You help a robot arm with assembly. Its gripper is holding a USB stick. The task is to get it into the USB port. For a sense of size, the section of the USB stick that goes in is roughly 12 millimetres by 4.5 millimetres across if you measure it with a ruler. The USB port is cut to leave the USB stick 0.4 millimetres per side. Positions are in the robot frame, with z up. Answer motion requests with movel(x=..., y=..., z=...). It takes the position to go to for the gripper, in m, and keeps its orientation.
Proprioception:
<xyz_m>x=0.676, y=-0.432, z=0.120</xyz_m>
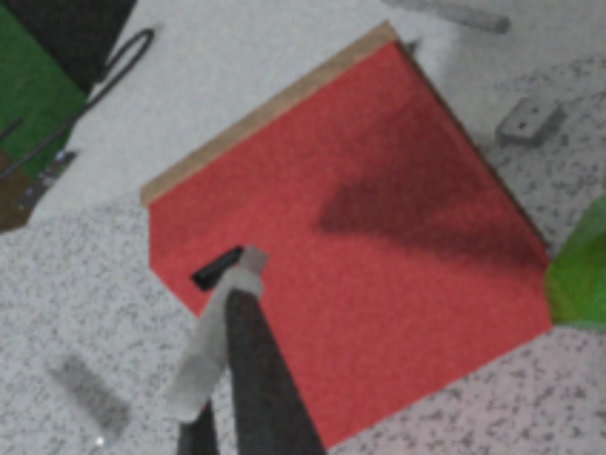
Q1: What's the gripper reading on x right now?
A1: 0.676
